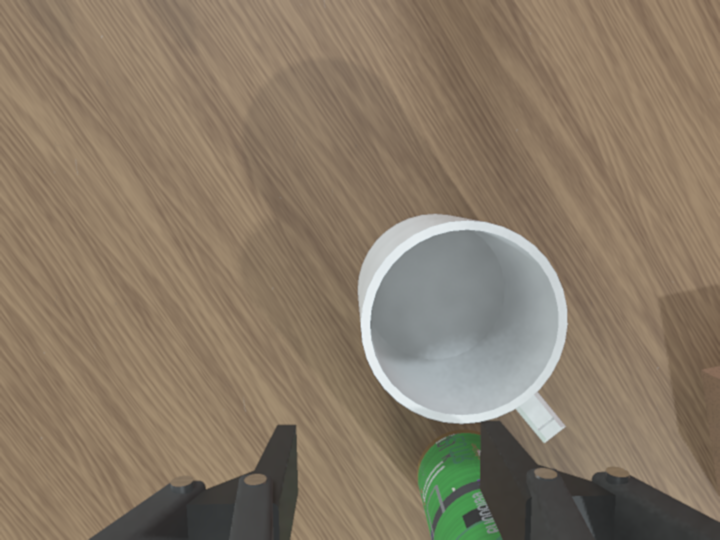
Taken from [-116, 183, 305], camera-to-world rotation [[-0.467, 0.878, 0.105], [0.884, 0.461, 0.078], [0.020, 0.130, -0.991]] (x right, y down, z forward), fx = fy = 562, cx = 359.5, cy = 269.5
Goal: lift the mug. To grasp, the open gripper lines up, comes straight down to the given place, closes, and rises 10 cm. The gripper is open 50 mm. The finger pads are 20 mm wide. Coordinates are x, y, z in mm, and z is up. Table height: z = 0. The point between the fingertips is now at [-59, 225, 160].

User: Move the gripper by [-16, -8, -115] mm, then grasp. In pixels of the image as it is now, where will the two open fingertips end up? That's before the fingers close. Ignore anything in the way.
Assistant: [320, 310] and [426, 309]

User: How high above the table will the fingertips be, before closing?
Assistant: 45 mm

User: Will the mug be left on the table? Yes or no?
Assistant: No
